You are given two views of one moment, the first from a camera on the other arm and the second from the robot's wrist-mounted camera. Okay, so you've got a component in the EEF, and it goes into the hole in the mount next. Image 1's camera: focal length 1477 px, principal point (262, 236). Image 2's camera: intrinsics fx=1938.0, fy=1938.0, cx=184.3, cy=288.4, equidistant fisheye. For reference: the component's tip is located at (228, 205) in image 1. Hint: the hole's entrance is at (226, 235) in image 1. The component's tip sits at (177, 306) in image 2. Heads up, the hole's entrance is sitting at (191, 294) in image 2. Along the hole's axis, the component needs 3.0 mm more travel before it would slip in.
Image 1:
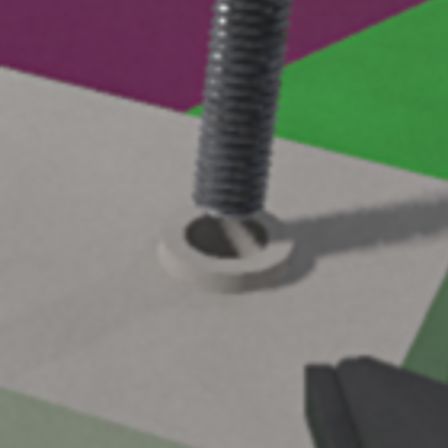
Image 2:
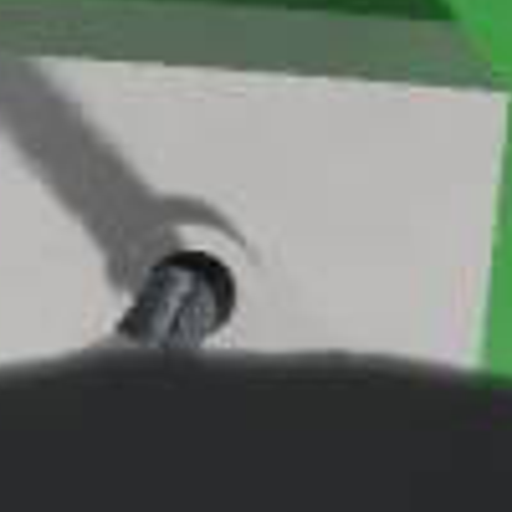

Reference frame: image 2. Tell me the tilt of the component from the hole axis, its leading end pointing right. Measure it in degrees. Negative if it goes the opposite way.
7

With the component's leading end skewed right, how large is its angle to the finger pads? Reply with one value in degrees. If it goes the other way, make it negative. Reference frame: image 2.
13

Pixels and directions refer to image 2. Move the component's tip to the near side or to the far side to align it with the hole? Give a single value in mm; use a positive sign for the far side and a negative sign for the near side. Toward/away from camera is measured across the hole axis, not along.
-0.6

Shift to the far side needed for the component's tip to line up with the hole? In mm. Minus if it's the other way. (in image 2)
-0.6
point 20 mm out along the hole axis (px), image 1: (241, 65)
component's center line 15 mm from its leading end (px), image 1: (244, 71)
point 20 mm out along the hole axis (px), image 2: (182, 355)
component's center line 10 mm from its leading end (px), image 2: (160, 335)
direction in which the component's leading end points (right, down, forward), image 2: [0.16, -0.27, 0.95]
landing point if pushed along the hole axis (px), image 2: (179, 297)
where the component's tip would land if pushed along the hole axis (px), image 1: (226, 229)
